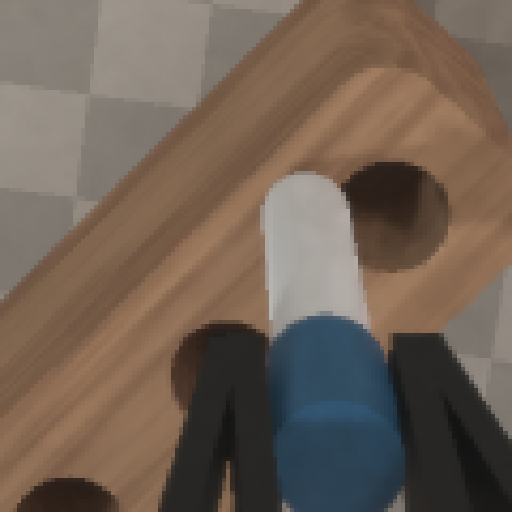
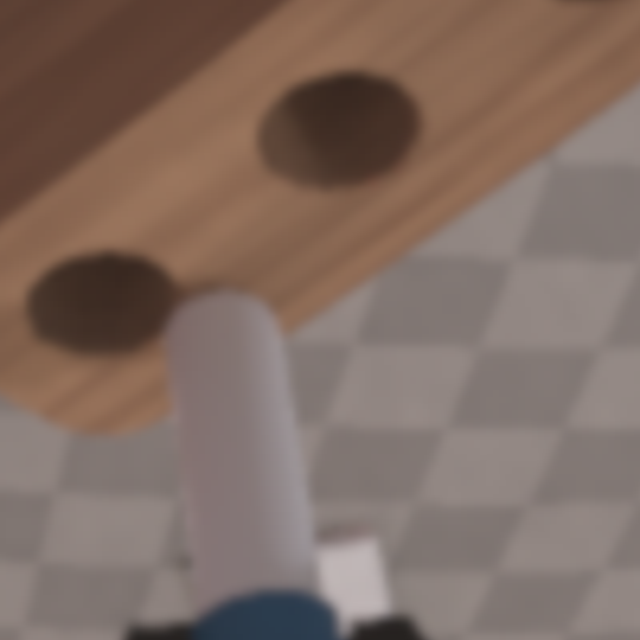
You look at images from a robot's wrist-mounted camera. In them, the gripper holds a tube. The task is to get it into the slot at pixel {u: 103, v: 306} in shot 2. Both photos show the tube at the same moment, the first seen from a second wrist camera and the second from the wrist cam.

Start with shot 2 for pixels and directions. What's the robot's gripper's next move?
Move the tube 8.1 mm left and 2.2 mm toward the camera. Then guide it straight in.
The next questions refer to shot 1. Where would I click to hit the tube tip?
x=305, y=209
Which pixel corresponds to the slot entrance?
x=391, y=218
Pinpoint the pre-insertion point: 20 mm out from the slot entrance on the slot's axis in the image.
x=423, y=337
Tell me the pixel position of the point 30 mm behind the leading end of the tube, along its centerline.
x=329, y=401
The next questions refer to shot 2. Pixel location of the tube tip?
x=220, y=326
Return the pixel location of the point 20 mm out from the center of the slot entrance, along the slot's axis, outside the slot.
x=120, y=530
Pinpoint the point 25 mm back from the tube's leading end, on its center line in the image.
x=262, y=613
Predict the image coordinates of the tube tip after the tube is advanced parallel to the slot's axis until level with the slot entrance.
x=218, y=314
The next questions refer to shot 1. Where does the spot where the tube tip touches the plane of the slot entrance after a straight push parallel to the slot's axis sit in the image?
x=304, y=203
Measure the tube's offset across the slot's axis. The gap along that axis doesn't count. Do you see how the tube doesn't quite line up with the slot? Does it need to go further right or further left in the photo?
It needs to go further right.
